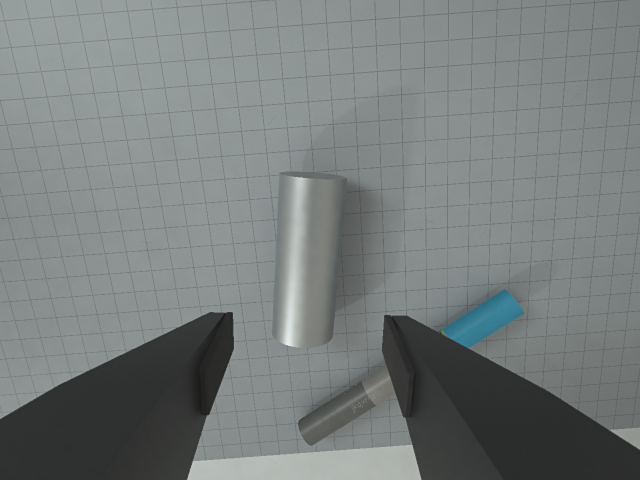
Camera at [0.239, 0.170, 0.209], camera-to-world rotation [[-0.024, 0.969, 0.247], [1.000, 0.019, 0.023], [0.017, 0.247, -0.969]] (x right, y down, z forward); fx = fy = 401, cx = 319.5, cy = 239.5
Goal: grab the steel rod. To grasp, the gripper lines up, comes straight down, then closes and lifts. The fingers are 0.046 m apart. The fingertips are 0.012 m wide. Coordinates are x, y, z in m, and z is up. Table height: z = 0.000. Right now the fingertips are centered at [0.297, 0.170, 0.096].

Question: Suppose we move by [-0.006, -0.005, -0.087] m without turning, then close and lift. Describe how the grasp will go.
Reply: It's held firmly, and lifts cleanly.

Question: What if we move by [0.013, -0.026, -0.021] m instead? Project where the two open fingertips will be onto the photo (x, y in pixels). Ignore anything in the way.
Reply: [174, 335] and [300, 337]
